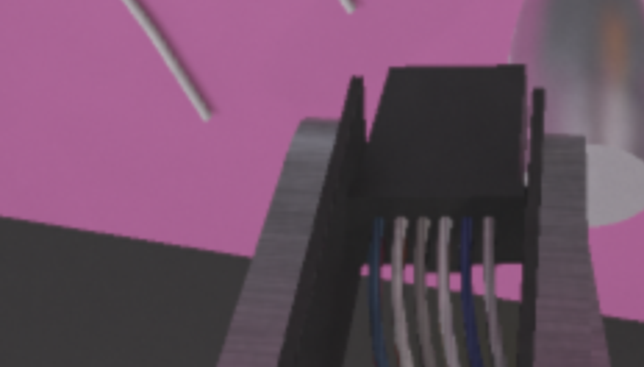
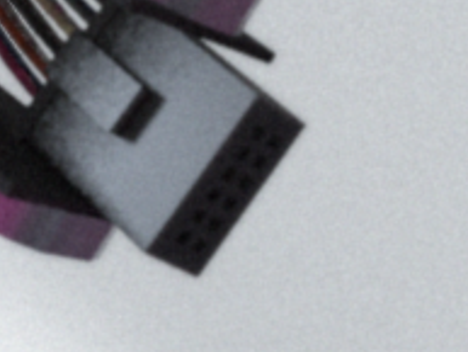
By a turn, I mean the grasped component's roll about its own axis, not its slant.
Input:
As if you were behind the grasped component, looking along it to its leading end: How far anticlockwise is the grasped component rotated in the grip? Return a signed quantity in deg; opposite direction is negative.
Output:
5

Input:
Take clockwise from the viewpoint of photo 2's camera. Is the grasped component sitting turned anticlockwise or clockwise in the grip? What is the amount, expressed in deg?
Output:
clockwise, 5°

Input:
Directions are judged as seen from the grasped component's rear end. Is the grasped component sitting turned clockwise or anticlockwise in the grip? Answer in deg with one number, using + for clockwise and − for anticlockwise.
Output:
-5
